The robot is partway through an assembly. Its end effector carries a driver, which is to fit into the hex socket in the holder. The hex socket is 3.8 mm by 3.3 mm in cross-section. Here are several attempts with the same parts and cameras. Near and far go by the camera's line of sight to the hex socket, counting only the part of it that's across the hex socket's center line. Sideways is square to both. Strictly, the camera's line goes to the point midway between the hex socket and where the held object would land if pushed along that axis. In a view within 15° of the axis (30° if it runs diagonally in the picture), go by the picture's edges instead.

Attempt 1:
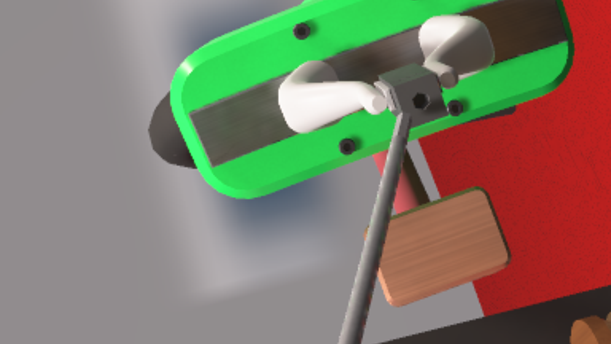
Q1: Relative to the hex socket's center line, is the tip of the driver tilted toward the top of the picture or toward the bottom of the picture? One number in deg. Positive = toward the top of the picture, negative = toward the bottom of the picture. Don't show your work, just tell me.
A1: 21
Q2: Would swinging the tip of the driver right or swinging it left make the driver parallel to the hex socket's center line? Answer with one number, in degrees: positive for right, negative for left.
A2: -15
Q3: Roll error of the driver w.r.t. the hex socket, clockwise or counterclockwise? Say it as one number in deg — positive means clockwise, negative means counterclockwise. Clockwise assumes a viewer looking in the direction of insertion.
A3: 5
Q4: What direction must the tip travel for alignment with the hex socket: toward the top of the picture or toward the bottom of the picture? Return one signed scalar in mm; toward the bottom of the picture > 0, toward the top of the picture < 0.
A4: -3.3
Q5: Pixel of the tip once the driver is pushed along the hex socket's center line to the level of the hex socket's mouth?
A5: (402,115)

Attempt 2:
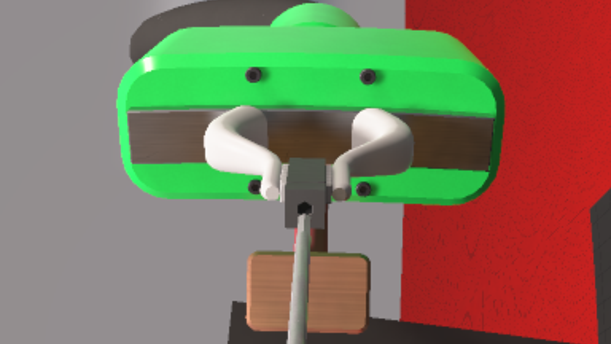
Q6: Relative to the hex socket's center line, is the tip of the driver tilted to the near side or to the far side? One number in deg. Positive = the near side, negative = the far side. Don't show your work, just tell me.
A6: 0
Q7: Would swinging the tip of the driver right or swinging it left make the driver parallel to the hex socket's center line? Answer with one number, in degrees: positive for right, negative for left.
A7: 0
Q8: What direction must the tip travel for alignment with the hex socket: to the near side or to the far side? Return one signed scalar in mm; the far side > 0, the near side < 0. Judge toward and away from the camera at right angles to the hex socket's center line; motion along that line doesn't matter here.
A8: 0.0
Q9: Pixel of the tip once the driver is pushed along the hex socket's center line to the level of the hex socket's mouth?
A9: (305,209)

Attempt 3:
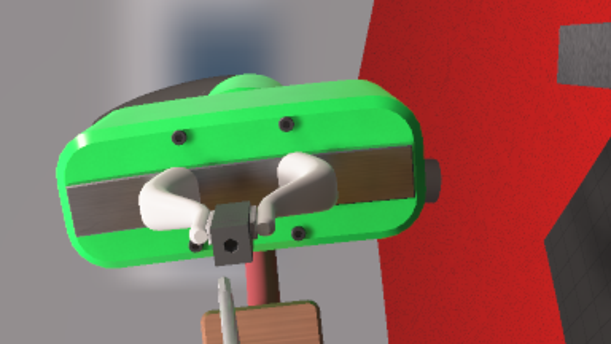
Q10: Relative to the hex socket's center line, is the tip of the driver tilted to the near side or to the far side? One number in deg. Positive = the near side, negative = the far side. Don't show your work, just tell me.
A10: -2
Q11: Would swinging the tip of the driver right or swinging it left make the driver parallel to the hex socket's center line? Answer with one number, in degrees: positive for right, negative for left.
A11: 6
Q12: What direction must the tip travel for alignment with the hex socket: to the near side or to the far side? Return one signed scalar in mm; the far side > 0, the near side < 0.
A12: -5.2
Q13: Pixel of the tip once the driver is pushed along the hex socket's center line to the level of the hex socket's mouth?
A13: (226,265)

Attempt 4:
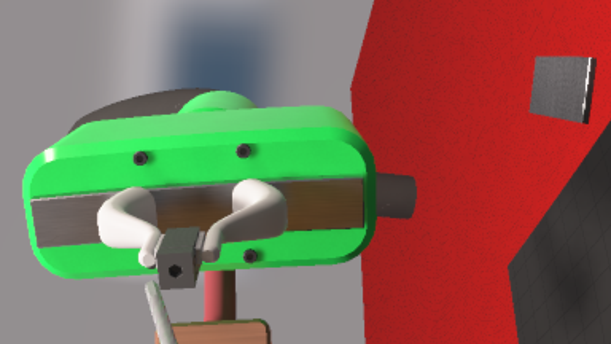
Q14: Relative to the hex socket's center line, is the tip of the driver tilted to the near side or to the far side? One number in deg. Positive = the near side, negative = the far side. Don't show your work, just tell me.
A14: -6
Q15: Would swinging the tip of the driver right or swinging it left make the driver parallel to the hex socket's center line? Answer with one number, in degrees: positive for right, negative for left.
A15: 13
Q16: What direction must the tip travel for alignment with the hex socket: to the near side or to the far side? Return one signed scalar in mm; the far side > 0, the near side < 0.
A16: 2.4
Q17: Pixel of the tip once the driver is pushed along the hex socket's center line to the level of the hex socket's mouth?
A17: (163,257)

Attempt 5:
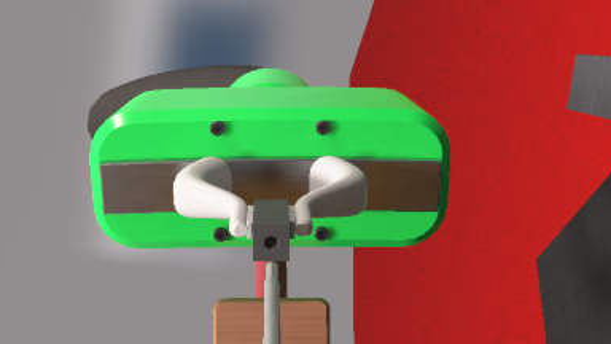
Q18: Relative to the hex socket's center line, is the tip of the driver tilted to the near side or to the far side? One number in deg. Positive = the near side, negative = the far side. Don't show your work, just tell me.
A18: 0
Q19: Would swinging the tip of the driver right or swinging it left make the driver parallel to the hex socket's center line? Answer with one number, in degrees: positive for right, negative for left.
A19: 0
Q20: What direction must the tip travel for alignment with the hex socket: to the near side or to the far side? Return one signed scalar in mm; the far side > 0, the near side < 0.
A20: 0.0
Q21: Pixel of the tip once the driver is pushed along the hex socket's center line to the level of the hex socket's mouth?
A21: (271,242)

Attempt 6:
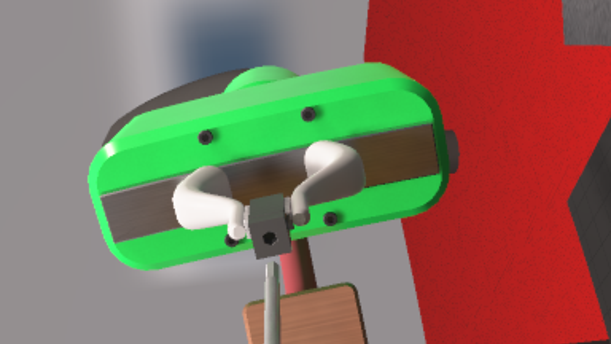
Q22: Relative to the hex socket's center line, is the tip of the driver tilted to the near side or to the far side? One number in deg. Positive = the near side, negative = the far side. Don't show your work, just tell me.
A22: 0
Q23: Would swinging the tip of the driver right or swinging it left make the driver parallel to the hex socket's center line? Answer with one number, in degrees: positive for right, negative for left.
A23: 0
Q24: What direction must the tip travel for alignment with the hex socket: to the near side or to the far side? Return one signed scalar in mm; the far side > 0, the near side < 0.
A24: -1.0
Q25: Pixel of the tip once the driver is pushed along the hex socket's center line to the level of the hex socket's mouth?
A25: (272,241)

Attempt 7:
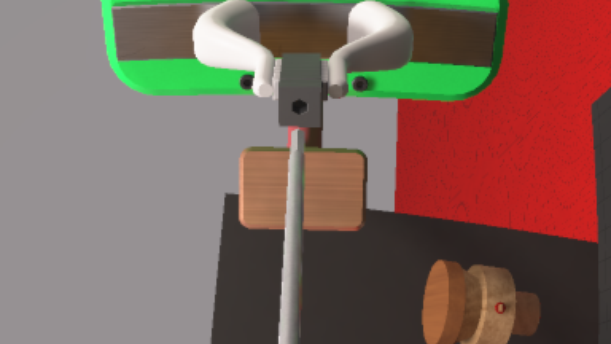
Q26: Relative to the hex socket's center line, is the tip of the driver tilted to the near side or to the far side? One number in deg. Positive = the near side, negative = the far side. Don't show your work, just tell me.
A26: 3
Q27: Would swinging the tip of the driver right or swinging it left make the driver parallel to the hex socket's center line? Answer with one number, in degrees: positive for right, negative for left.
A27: 0
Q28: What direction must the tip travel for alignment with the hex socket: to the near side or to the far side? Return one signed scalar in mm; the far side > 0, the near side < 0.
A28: -2.4
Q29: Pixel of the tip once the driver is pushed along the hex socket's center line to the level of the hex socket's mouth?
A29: (299,116)

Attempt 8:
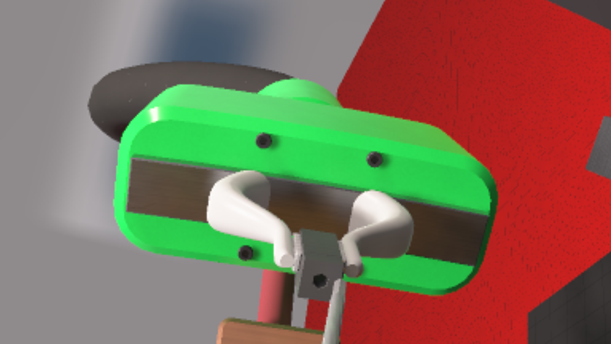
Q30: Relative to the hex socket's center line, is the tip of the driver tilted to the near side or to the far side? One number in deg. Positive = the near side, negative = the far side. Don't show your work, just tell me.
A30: -4
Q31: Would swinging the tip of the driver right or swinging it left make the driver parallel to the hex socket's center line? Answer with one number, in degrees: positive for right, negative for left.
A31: -8
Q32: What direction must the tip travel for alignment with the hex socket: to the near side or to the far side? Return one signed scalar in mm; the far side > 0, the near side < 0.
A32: -1.4
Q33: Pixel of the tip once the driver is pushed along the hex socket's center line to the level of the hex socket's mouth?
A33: (340,282)
